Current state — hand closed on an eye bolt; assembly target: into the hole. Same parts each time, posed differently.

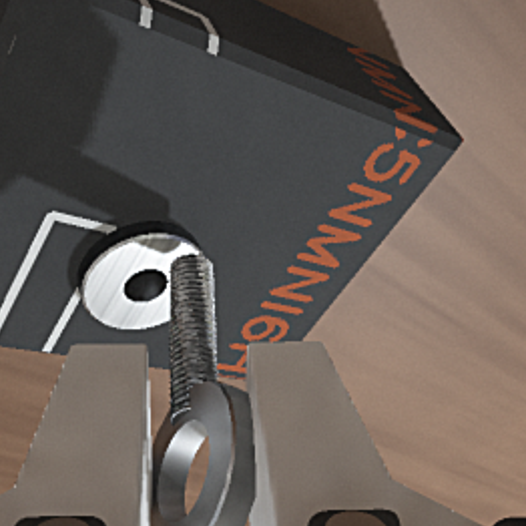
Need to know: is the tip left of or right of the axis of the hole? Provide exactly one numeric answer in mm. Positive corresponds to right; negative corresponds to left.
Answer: 6.7
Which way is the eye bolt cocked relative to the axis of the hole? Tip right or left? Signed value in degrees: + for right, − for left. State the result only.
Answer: 15
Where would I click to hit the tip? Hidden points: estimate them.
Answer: (191, 267)
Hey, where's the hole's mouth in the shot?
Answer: (145, 285)
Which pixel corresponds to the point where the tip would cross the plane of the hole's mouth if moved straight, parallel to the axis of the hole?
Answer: (183, 249)

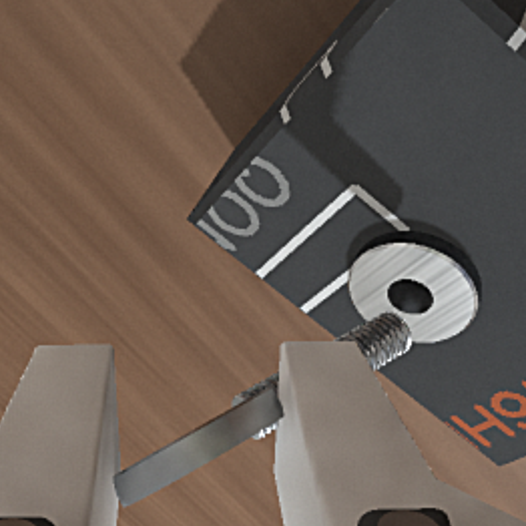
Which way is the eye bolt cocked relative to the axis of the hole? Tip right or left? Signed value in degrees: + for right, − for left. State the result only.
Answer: 30
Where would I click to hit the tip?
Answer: (395, 331)
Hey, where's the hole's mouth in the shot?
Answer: (410, 297)
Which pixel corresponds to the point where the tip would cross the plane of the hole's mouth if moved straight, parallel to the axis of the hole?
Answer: (415, 280)

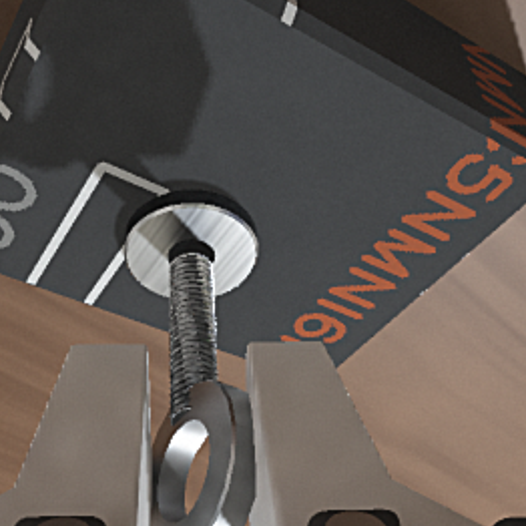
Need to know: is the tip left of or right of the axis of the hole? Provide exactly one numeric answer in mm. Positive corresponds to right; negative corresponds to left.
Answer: -0.1
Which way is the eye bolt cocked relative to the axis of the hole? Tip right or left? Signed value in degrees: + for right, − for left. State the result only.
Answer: 0
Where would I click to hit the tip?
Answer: (191, 267)
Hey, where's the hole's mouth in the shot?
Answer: (191, 256)
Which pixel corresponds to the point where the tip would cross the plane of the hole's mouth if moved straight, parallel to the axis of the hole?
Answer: (190, 256)

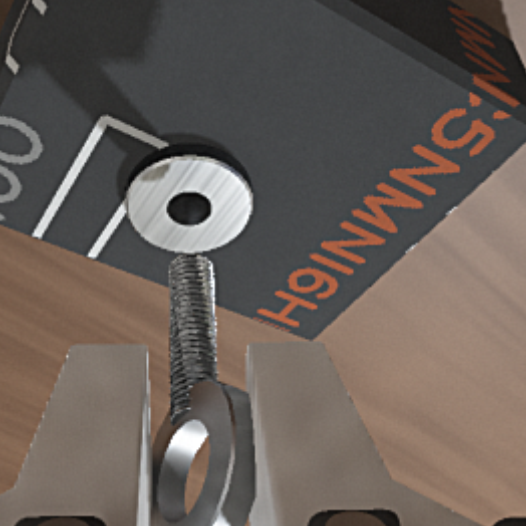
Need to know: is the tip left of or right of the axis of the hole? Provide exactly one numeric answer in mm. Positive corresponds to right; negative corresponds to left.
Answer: 0.0
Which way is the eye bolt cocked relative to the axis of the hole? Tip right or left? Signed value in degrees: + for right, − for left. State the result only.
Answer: 0
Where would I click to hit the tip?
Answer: (191, 267)
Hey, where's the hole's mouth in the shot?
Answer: (189, 209)
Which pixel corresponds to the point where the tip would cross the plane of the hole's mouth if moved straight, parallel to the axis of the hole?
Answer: (189, 209)

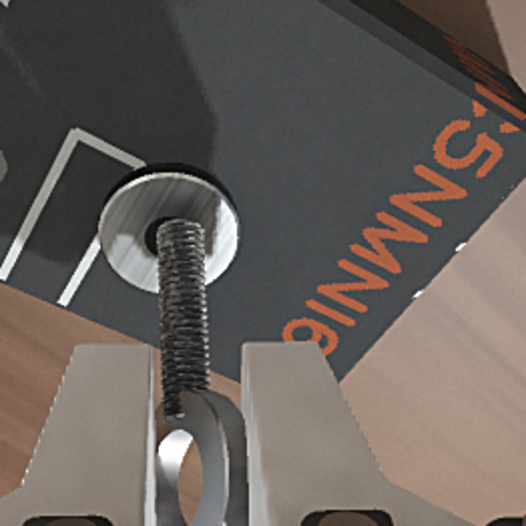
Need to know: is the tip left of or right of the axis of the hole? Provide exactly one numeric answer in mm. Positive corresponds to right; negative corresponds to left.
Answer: 1.4
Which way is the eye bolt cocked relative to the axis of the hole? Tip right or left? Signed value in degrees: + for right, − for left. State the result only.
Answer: -1
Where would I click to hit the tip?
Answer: (180, 229)
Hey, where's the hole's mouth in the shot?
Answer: (169, 238)
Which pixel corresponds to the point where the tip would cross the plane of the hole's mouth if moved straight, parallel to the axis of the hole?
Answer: (180, 222)

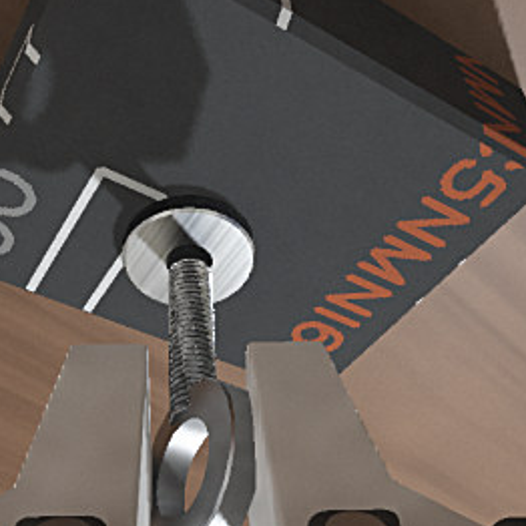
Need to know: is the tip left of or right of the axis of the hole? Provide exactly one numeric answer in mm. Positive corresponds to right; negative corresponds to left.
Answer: 0.0
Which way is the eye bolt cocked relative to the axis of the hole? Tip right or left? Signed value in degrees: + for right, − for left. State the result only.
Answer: 0
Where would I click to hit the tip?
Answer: (189, 273)
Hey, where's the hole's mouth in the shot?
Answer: (189, 262)
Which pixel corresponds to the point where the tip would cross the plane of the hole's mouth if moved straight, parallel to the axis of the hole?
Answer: (189, 262)

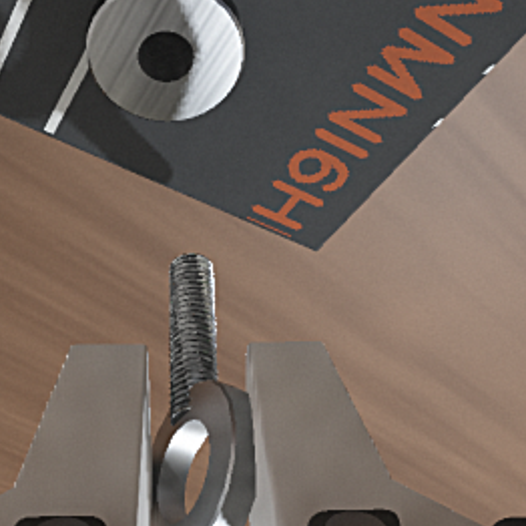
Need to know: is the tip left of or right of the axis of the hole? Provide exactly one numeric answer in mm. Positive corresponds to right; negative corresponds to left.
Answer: 2.7
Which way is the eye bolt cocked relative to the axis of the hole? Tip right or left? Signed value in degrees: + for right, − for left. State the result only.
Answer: 0
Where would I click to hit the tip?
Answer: (191, 267)
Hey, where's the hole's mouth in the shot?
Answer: (166, 57)
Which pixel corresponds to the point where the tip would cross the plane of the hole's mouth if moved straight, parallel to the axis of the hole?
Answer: (189, 226)

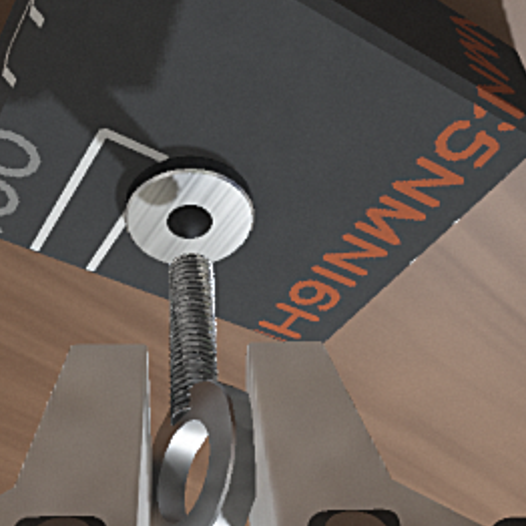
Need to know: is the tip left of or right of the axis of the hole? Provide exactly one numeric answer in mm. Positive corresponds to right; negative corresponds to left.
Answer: 0.0
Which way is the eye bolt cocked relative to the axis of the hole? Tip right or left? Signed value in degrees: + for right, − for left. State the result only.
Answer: 0
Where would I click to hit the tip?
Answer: (191, 267)
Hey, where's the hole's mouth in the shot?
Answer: (189, 222)
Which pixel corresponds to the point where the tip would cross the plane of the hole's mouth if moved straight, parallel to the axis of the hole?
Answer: (189, 222)
